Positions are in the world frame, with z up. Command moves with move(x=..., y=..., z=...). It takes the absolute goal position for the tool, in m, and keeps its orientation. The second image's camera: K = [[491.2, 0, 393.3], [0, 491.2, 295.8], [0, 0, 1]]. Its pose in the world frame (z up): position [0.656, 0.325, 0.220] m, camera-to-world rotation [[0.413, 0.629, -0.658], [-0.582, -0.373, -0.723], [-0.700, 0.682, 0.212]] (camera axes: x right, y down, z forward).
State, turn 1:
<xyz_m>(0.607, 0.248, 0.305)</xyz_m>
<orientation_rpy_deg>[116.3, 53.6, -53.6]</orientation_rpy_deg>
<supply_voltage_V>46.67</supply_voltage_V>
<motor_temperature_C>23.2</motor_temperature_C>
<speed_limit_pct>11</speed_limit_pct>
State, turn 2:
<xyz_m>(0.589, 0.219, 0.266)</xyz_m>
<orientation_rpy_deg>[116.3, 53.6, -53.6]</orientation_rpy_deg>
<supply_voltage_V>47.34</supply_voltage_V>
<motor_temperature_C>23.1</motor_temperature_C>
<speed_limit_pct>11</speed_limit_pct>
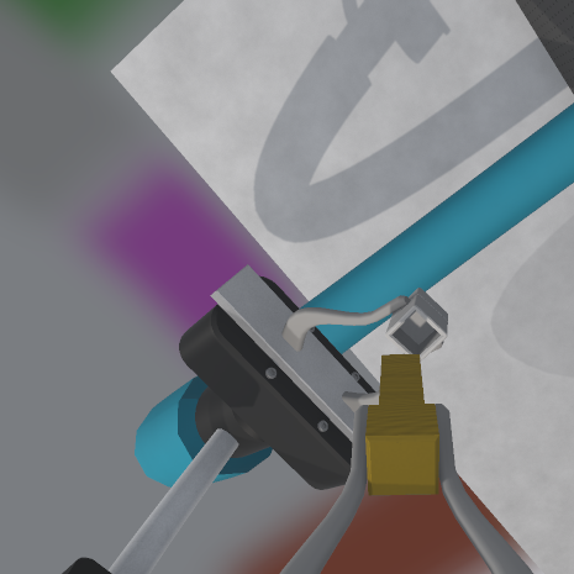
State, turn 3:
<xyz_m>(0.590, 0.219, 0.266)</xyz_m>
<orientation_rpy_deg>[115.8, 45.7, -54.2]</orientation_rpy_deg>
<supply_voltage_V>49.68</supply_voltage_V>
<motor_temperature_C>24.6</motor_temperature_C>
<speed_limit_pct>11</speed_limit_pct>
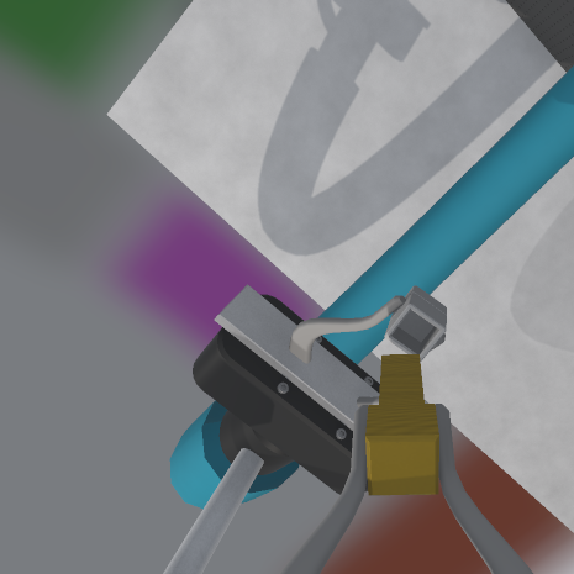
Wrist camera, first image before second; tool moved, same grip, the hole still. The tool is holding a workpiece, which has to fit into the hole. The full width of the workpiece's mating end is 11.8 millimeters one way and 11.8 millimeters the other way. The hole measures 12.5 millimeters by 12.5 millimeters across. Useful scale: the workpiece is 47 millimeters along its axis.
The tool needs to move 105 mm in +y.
move(x=0.590, y=0.324, z=0.266)
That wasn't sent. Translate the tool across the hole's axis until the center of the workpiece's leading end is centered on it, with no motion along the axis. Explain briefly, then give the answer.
Now at (0.590, 0.219, 0.266)
Move by (0.000, 0.001, -0.005)
x: 0.590 + 0.000 = 0.590
y: 0.219 + 0.001 = 0.220
z: 0.266 - 0.005 = 0.261
=> move(x=0.590, y=0.220, z=0.261)
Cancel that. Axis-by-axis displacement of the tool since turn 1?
(-0.017, -0.029, -0.039)
